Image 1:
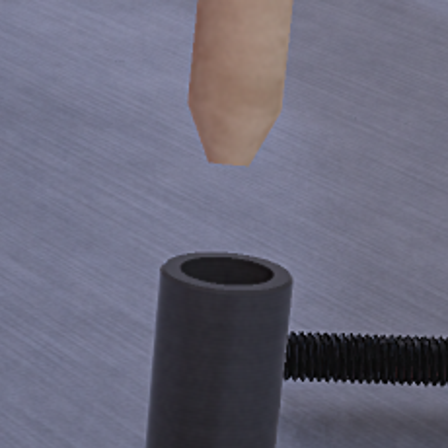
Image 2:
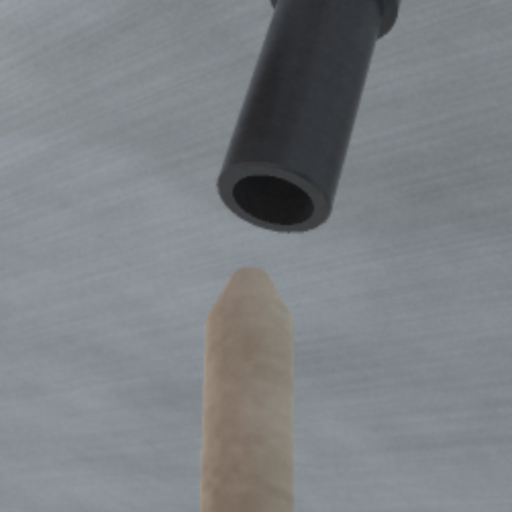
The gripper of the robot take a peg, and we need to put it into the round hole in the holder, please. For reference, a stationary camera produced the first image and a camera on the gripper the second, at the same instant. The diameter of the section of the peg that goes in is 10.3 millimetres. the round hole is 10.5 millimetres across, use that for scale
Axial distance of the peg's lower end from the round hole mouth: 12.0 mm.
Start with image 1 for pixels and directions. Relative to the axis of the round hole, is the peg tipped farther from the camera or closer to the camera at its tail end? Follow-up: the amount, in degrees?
13° farther

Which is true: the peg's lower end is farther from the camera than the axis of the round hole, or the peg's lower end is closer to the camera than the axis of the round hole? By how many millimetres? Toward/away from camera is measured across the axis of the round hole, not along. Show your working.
Image 1: tip at (228, 164), round hole at (227, 270)
Image 2: tip at (250, 276), round hole at (273, 200)
Let g be the gap along the axis, d the offset away from image 1's camera, and s the offset to the right in image 1
s ≈ -0.9 mm
In image 1 it looks 11.6 mm out along the axis: 0.96 g + 0.29 d = 11.6
In image 2 it looks -0.1 mm across the axis (right is positive): 0.97 d + 0.25 s = -0.1
Solving: g = 12.0 mm, d = 0.1 mm
Final answer: 0.1 mm farther

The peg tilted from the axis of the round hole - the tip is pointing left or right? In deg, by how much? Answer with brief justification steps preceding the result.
Tip at (228, 164)
10 mm back along its center line: (238, 71)
If it were straight, that would be at (237, 73)
The difference has a component of 0.6 px right
At about 9.25 px/mm, that's 0.6 / 9.25 = 0.1 mm
Its tail end leans asin(0.1 / 10) = 1° that way, so its tip points left
Final answer: 1° left

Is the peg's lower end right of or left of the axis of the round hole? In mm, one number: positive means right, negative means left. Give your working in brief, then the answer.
Tip at (228, 164), round hole at (227, 270)
Gap along the axis ≈ 12.0 mm
Pushed straight in, it lands at (218, 269)
Its miss has a component of 8.4 px left
Scale that way ≈ 9.01 px/mm
Offset = 8.4 / 9.01 = 0.9 mm
Final answer: -0.9

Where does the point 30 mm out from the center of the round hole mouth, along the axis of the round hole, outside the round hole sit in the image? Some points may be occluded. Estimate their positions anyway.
(252, 0)

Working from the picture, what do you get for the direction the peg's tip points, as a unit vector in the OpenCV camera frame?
[-0.09, 0.98, 0.18]

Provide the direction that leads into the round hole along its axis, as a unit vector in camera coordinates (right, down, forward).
[-0.06, 0.91, 0.41]

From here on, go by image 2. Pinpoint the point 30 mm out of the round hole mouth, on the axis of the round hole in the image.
(211, 413)

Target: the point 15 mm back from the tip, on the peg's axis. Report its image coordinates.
(248, 389)

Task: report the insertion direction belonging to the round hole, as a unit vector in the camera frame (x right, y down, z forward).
[0.24, -0.90, 0.36]

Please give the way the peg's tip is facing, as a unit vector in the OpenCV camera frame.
[0.00, -0.92, 0.39]

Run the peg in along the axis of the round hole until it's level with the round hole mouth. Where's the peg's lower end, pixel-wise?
(273, 196)

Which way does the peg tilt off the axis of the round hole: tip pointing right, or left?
Left

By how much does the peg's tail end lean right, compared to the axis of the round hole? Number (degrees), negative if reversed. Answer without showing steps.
13
